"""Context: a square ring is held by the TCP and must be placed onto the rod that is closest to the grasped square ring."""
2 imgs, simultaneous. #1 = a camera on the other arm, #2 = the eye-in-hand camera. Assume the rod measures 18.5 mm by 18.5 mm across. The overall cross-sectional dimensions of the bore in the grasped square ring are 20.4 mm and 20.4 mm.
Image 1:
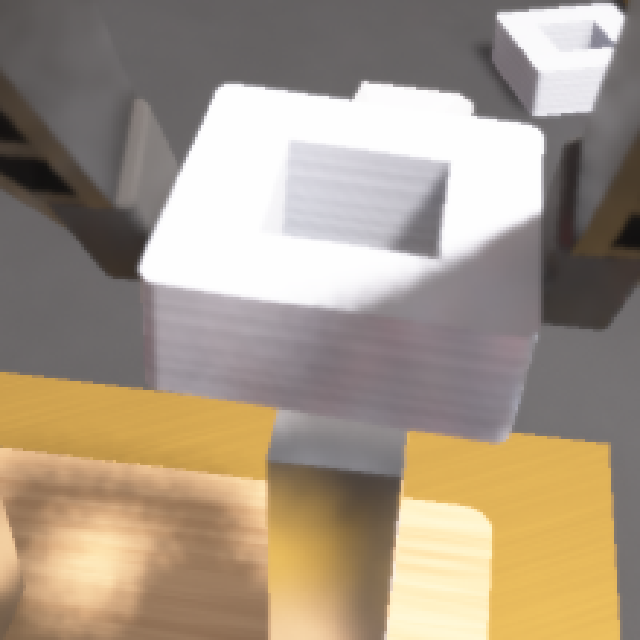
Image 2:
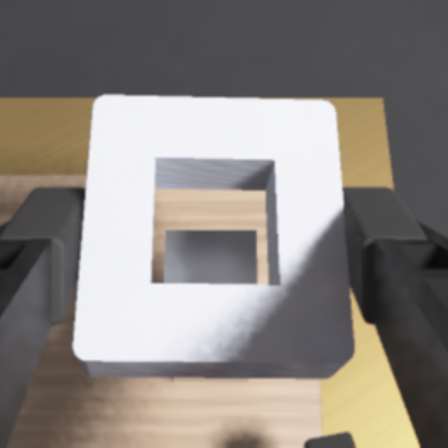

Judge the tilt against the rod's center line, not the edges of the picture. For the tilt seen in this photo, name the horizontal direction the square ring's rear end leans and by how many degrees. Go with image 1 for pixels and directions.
Right, 3°
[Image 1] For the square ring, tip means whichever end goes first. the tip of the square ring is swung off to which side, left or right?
left
